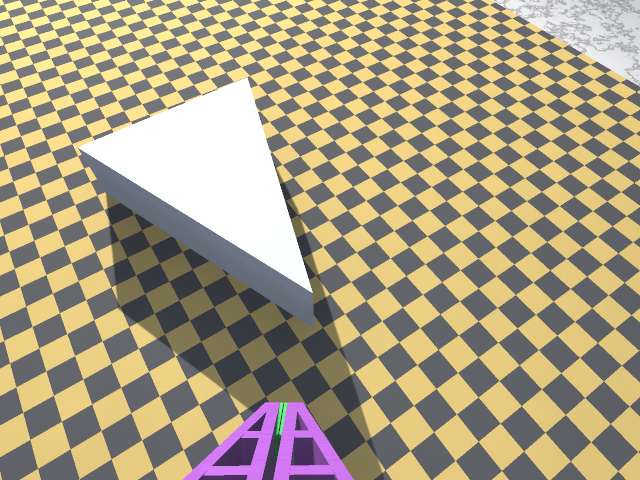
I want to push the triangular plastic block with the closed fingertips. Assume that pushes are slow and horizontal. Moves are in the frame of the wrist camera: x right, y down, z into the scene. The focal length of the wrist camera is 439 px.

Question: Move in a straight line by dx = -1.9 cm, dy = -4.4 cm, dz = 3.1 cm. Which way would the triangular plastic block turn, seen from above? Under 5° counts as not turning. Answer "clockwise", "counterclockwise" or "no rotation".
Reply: counterclockwise

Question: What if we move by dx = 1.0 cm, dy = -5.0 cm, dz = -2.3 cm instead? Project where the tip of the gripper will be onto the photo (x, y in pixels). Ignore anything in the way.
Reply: [321, 237]

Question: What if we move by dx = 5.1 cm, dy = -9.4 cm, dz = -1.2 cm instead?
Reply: [484, 60]
